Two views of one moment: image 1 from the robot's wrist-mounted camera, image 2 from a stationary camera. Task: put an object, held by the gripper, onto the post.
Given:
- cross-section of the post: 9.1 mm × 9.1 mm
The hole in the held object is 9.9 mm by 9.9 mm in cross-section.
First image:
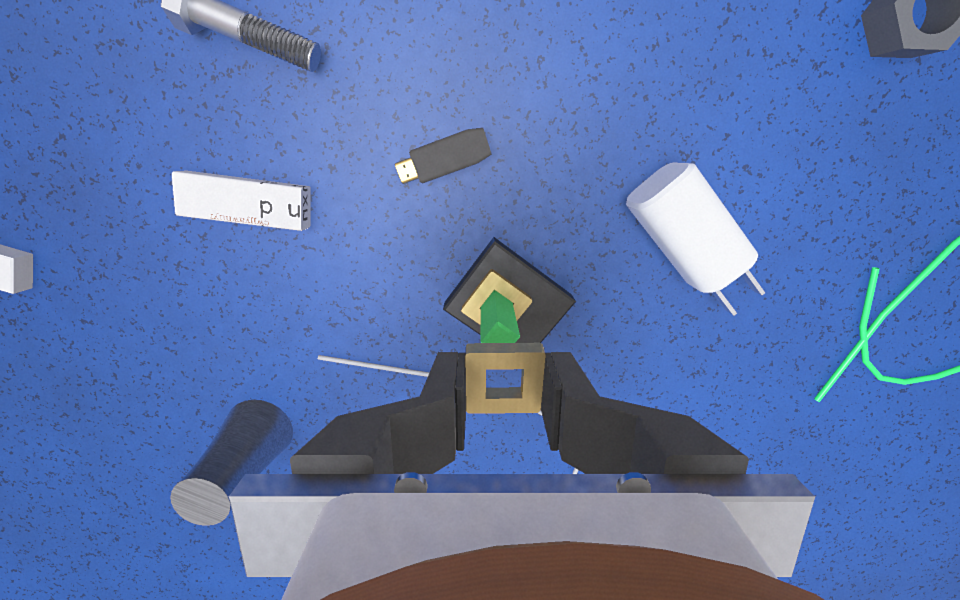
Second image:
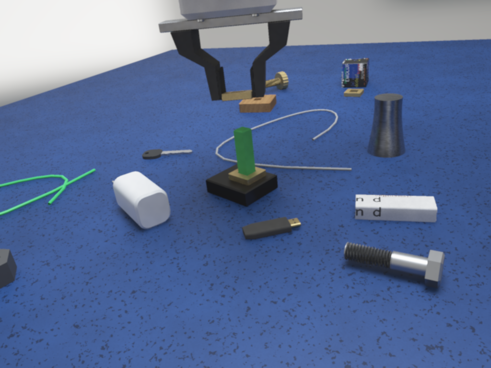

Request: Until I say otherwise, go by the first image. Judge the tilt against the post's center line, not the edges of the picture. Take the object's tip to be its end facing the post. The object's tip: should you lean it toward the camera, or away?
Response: away

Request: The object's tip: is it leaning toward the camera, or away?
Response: toward
